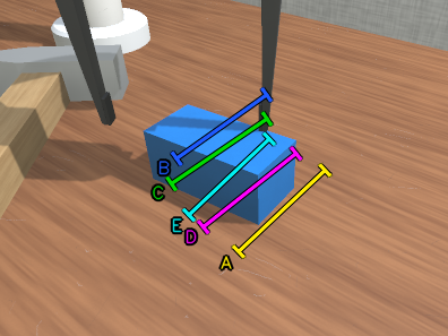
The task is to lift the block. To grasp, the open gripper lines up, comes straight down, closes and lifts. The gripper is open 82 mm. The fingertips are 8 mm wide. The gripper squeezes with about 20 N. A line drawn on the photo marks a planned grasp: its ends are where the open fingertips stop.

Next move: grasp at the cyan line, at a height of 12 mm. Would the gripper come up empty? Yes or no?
No
